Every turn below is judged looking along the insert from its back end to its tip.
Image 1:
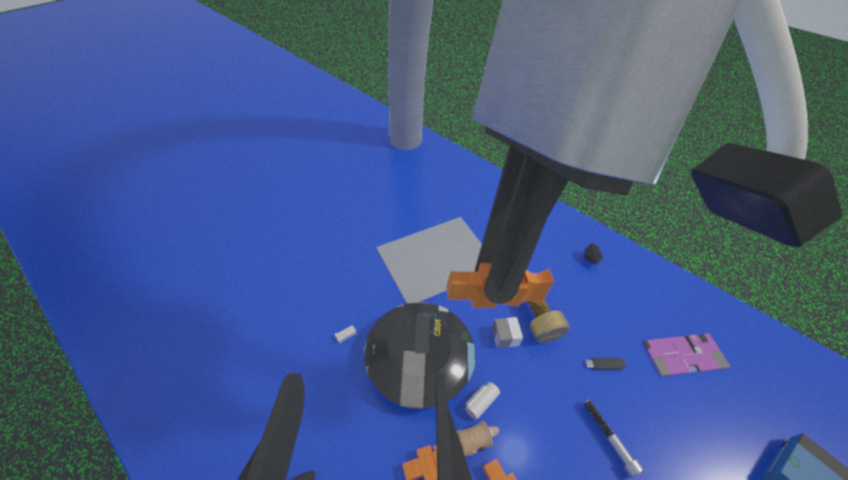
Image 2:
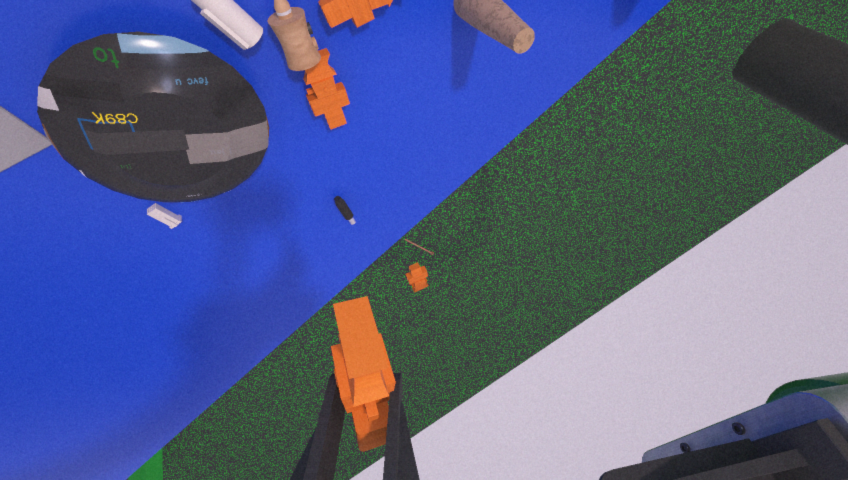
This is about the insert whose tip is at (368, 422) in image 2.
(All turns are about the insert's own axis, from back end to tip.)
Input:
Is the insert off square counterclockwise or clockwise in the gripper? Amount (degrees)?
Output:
counterclockwise, 19°
